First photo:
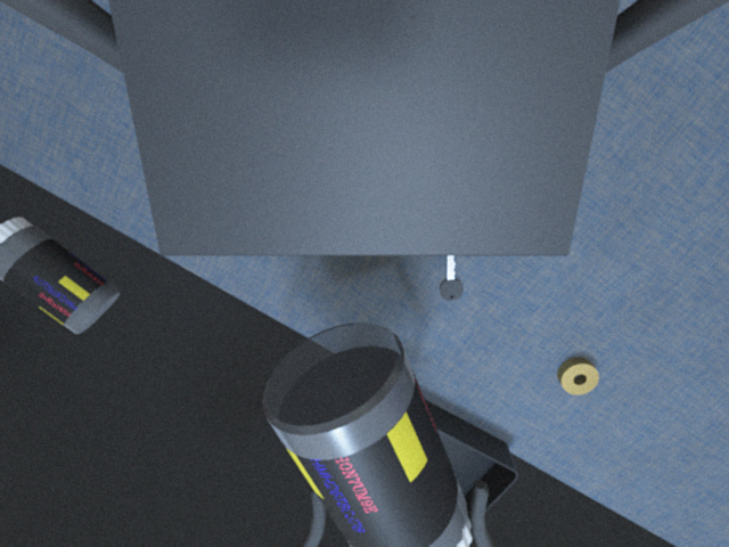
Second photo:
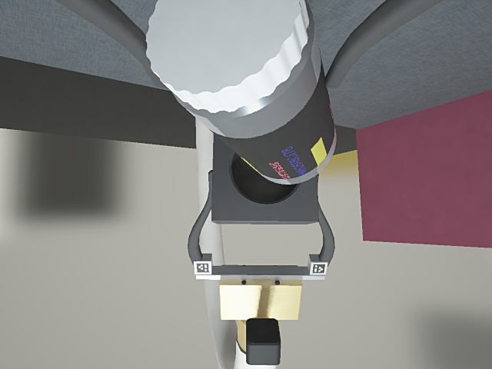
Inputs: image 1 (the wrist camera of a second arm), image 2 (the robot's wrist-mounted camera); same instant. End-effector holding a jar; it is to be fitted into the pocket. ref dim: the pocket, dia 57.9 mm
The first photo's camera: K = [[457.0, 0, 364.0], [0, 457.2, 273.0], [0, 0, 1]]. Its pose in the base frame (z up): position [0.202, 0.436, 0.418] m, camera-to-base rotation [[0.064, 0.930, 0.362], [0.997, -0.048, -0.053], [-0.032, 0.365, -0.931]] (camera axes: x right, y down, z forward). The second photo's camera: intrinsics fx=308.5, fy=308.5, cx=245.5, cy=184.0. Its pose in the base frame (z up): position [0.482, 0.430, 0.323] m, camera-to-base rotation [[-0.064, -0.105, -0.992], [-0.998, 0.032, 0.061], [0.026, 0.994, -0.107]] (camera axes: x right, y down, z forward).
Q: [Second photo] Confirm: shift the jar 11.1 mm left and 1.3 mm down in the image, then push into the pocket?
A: Not yet. Swing the jar's back end 20.0 deg right and 4.5 deg down in the image, pivoting on its leading end. Then make that move, and guide it straight in.
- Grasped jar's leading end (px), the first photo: [330, 368]
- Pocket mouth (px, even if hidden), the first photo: [360, 199]
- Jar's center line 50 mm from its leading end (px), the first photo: [375, 456]
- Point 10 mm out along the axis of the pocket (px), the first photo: [360, 230]
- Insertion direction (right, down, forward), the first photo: [0.00, -0.91, -0.42]
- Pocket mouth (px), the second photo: [266, 166]
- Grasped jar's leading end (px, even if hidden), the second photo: [290, 142]
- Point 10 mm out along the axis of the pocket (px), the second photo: [267, 164]
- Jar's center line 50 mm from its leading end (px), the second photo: [268, 104]
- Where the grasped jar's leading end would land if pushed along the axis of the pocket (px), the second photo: [279, 165]
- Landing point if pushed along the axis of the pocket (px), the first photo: [323, 197]
